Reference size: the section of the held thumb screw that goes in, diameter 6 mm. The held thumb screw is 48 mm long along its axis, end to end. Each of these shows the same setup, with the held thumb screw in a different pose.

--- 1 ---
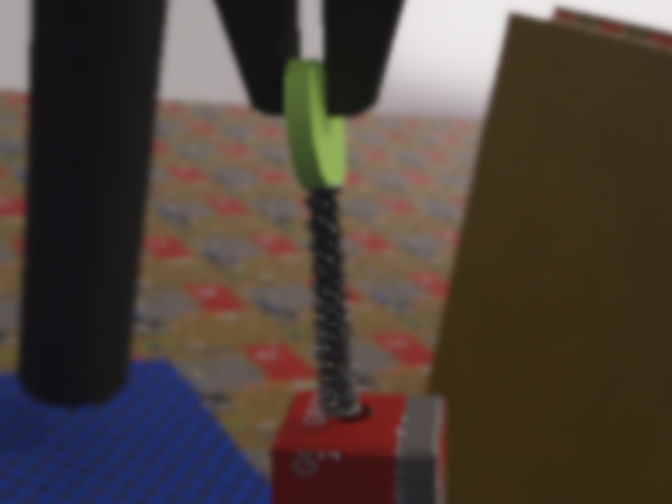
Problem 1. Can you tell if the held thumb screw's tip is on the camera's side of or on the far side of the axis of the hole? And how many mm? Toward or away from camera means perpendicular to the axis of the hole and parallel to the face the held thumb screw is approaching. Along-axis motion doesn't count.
4.3 mm to the camera's side
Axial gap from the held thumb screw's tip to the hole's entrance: 2.1 mm

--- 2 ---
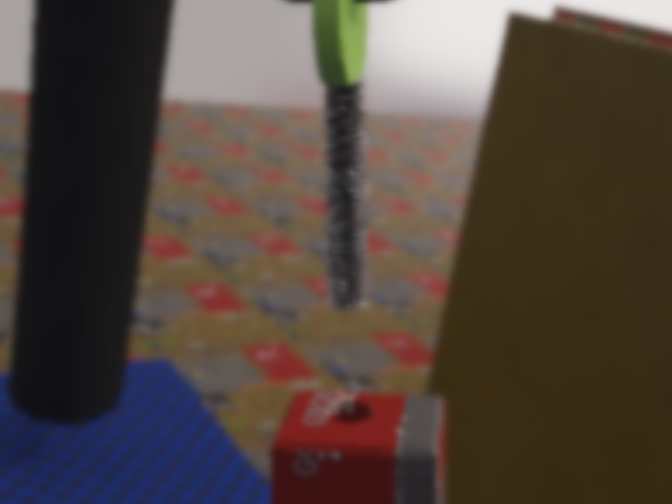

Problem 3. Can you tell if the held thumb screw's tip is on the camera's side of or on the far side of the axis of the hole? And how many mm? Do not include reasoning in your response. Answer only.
0.0 mm
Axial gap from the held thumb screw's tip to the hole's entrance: 16.1 mm
